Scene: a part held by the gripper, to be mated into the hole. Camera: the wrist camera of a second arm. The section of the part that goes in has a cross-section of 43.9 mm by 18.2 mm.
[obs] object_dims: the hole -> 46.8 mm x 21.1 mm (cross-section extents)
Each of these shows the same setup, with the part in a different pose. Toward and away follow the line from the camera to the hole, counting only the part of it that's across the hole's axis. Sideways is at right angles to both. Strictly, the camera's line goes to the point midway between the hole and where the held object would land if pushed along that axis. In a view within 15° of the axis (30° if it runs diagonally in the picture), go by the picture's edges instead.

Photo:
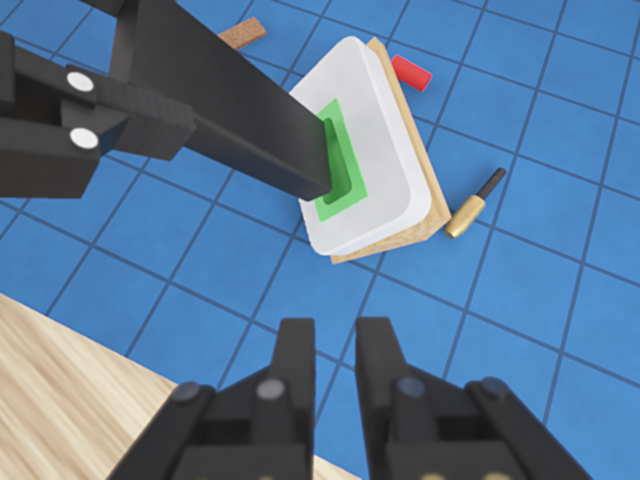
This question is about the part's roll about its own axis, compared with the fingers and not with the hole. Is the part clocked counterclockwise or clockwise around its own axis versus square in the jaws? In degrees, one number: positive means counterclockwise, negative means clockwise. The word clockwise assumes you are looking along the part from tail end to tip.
-5.6

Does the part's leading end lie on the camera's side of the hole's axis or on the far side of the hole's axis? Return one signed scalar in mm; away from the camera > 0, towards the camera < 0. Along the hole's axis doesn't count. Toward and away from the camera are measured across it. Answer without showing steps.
1
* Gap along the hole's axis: 8 mm

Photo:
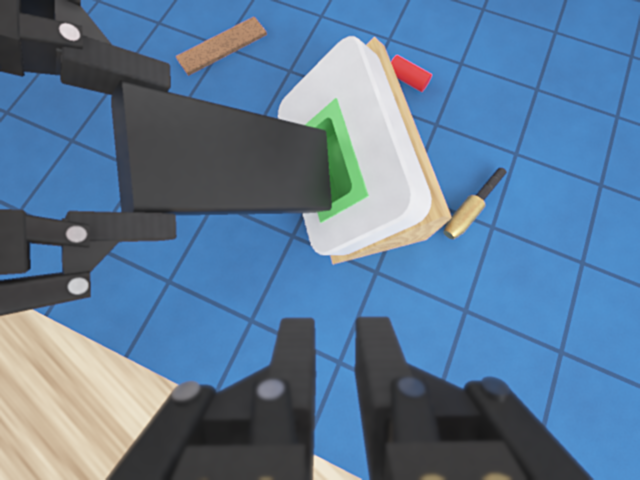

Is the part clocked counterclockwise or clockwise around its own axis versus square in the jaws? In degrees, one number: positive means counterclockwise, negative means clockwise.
-0.2

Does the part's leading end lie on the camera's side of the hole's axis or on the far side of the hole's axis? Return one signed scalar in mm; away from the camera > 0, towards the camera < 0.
2

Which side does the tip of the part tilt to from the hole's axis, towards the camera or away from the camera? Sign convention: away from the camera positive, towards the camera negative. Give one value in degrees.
-1.9
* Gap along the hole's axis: 3 mm

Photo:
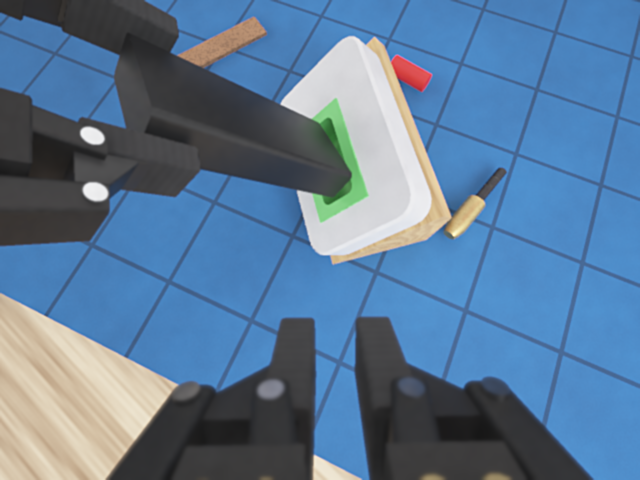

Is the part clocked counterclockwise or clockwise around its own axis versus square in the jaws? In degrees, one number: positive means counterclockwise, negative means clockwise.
15.7

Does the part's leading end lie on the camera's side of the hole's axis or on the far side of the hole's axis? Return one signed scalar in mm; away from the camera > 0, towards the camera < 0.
0

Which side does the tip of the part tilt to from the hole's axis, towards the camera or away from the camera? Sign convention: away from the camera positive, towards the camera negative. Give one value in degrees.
-0.6
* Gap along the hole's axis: 3 mm

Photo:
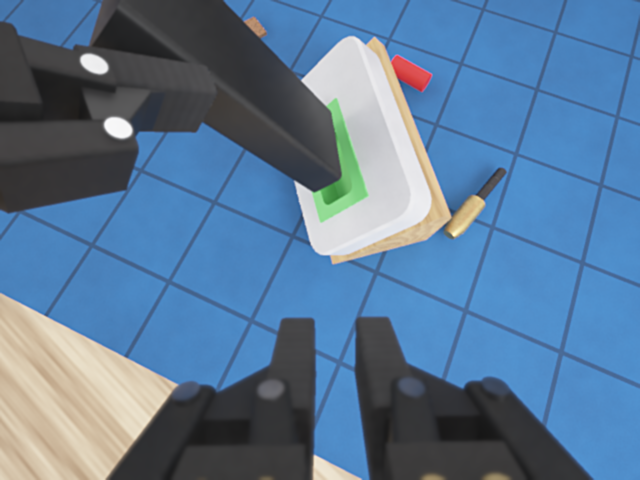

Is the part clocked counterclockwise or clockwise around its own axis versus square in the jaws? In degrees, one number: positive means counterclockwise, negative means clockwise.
-3.9

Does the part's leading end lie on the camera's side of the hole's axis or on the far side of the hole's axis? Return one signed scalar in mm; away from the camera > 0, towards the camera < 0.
-8
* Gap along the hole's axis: 15 mm

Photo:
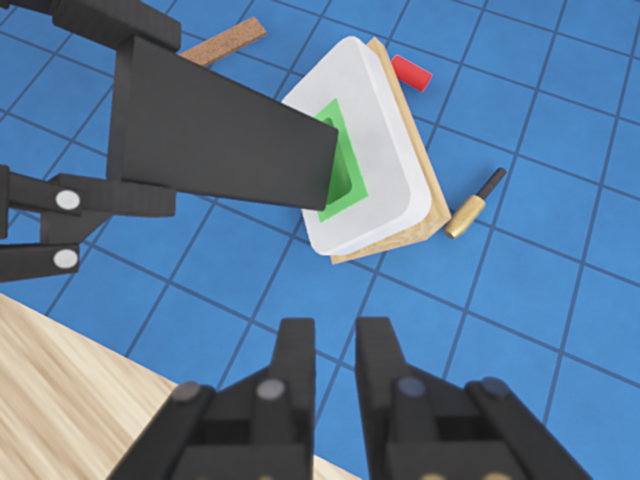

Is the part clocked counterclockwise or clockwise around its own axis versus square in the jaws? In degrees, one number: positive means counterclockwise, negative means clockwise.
-10.8

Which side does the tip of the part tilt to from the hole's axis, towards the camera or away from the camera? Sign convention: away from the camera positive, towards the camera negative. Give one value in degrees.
0.0
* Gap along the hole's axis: 6 mm

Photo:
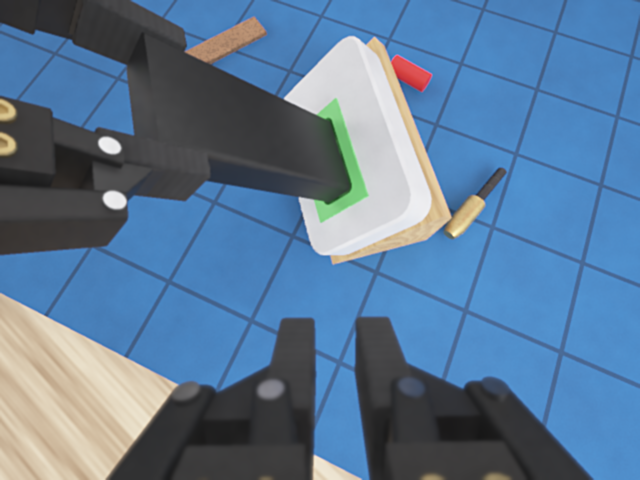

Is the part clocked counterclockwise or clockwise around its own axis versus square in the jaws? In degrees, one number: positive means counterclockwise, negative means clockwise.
0.0

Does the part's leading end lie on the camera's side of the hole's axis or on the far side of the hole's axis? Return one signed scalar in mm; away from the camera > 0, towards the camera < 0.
0

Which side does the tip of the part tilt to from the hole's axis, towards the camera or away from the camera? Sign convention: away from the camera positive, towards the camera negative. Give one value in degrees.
0.0
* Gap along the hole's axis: 0 mm

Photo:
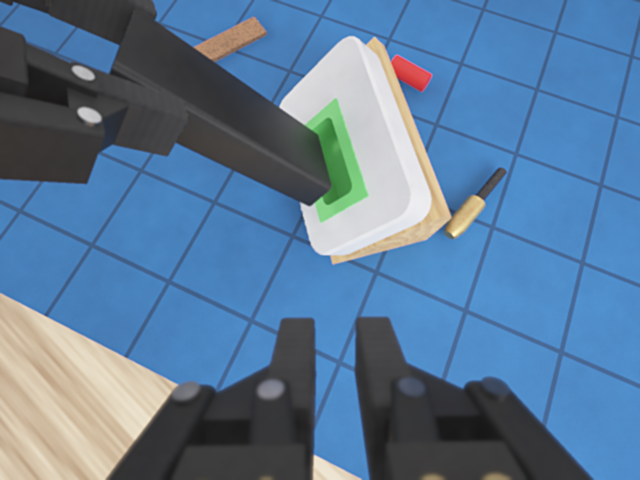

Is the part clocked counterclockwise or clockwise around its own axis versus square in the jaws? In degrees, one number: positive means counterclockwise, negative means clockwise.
-0.4

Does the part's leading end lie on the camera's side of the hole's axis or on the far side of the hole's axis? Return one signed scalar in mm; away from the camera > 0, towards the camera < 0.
2

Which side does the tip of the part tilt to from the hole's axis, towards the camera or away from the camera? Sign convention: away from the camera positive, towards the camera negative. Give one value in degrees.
-10.9
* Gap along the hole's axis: 7 mm

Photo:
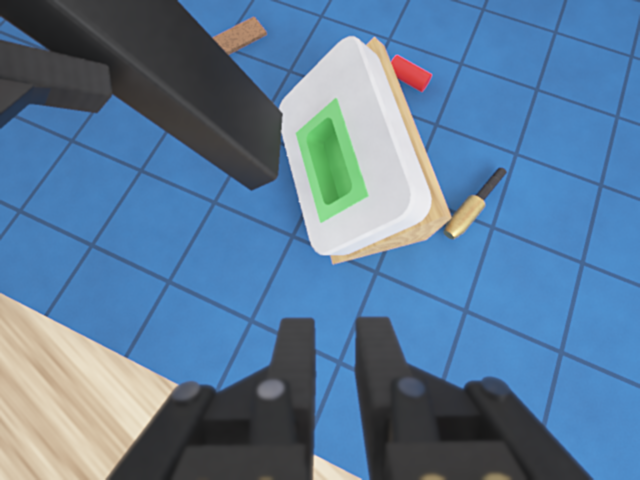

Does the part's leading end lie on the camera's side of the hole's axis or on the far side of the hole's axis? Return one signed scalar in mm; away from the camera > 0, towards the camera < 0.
10
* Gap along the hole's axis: 34 mm
